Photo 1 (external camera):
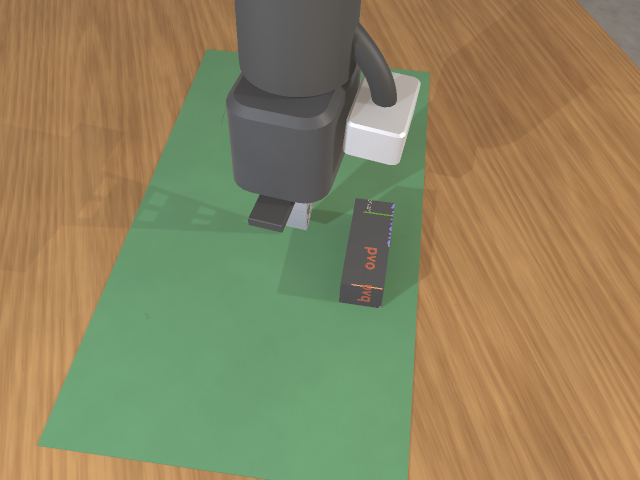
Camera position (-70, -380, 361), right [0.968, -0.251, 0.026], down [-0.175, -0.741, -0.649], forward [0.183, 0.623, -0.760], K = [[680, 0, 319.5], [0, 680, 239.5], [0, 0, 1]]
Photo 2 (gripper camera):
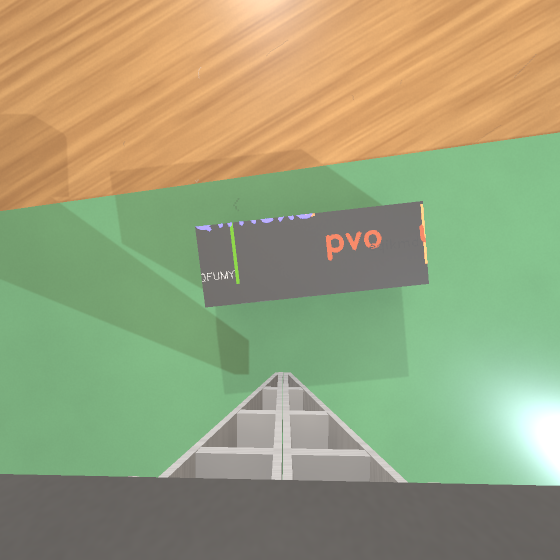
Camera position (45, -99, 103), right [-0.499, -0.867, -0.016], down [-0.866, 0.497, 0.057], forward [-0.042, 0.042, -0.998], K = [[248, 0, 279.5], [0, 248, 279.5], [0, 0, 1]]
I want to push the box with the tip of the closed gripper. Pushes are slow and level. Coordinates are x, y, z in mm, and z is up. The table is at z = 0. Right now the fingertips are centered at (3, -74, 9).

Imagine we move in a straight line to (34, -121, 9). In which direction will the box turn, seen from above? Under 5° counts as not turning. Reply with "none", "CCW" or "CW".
CCW

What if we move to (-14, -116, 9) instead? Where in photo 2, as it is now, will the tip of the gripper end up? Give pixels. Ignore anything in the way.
(397, 377)
